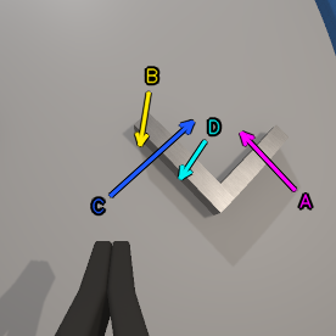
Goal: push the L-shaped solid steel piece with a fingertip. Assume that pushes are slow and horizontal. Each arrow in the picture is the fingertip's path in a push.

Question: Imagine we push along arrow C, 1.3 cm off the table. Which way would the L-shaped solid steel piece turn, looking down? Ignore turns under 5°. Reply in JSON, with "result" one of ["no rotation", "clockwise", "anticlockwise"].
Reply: {"result": "clockwise"}
